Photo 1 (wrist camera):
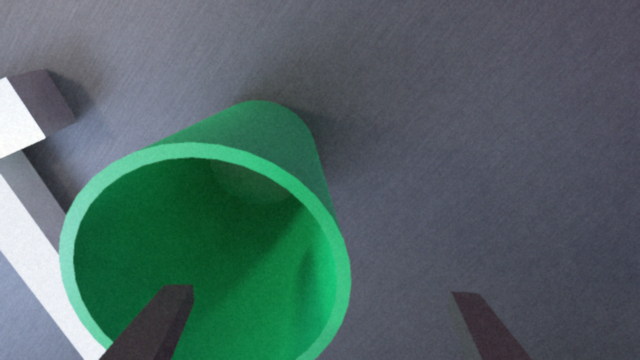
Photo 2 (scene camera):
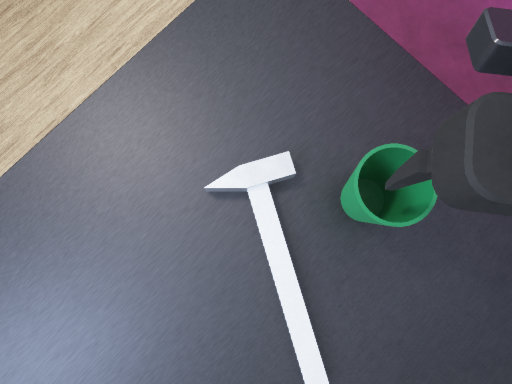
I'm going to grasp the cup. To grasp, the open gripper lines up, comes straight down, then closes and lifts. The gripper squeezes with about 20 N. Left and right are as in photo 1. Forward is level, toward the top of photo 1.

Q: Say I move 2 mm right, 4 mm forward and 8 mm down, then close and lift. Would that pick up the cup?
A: Yes.
